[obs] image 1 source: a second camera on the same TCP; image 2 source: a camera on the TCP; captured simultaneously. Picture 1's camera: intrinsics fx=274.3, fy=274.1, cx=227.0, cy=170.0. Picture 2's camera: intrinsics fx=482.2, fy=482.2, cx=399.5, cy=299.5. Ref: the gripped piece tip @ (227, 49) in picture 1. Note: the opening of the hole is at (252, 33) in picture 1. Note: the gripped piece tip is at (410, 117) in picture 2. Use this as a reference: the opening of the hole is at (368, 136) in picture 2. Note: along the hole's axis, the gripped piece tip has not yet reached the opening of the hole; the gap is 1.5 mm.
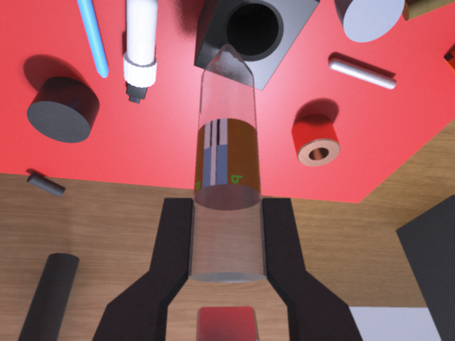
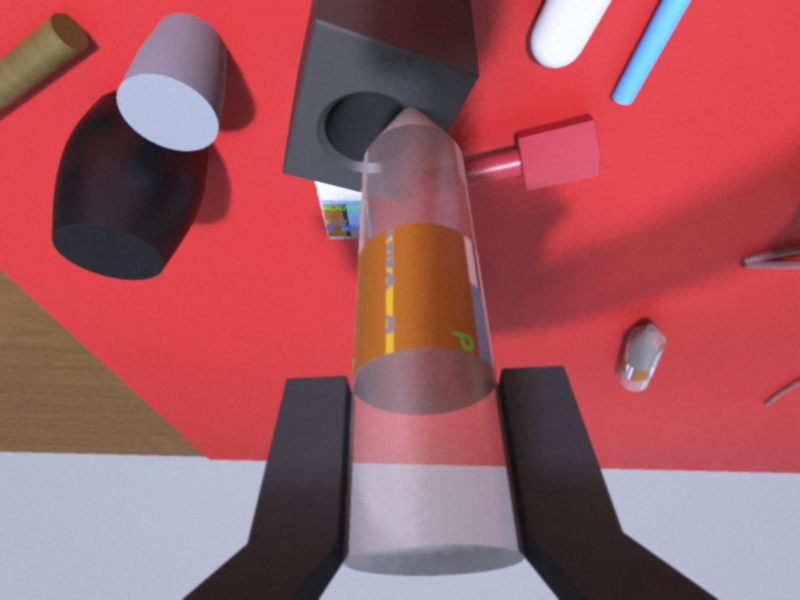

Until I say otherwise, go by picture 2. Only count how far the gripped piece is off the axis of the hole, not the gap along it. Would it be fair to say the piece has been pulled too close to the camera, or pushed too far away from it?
pulled
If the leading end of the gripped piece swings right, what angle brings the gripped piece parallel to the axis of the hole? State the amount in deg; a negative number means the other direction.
0.6
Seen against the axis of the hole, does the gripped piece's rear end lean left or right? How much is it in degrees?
0.6 degrees right
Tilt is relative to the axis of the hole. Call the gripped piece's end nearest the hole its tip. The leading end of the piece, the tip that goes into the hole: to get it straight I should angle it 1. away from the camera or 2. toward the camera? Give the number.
2
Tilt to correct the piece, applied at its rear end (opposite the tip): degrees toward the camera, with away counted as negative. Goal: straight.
-8.4°
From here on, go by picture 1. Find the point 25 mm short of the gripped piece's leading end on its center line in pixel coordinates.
(227, 88)
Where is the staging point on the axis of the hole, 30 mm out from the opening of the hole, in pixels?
(258, 71)
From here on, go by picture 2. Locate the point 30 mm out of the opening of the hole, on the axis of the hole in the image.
(364, 224)
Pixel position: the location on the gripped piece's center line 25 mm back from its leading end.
(413, 180)
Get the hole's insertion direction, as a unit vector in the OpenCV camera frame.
[0.00, -0.88, 0.48]
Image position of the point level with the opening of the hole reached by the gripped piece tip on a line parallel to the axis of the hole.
(410, 113)
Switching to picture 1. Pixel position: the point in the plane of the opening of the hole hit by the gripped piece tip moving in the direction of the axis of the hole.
(227, 47)
